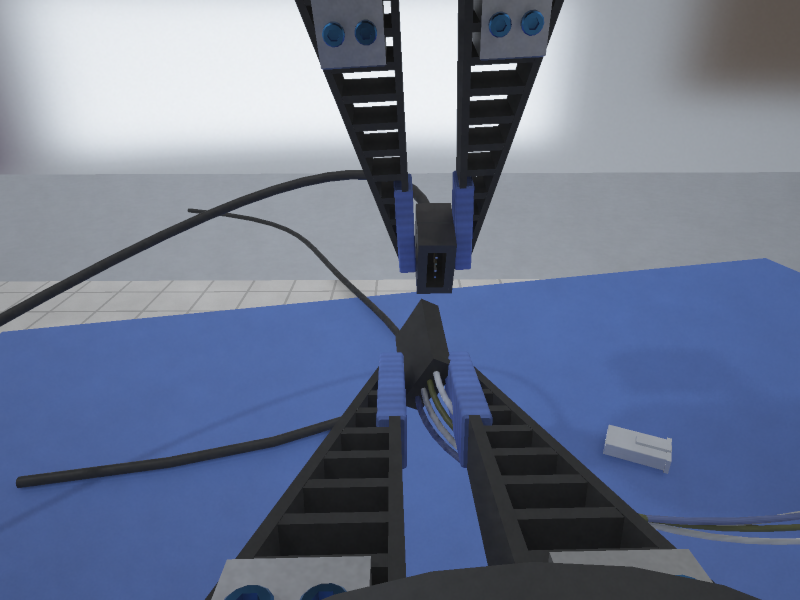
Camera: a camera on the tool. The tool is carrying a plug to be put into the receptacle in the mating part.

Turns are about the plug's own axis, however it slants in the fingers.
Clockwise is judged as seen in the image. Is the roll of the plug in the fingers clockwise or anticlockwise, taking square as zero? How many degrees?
Clockwise, 29 degrees
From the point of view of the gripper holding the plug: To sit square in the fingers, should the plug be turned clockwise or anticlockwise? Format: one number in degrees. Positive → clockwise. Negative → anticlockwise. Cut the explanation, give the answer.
-29
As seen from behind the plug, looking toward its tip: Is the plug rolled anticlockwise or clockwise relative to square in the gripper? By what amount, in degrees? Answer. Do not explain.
Clockwise, 29 degrees
